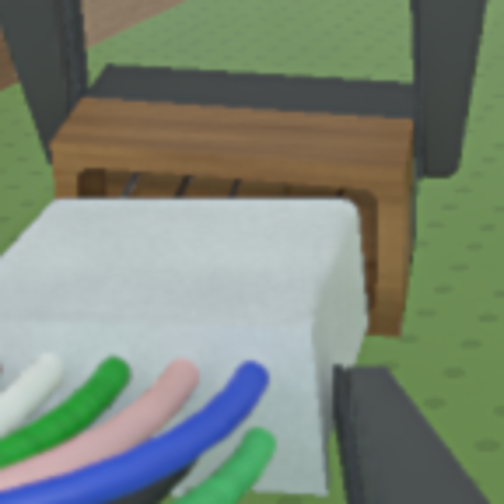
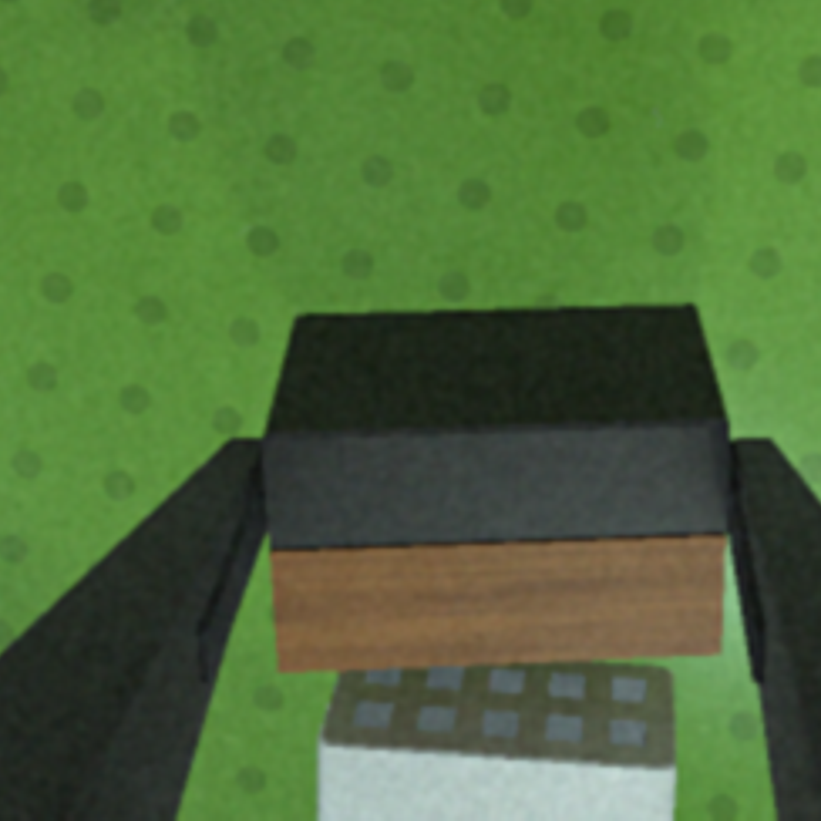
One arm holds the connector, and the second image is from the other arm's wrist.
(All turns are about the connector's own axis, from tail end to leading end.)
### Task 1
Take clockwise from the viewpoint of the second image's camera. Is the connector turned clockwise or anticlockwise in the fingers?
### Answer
clockwise

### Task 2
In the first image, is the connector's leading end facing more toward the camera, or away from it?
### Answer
away
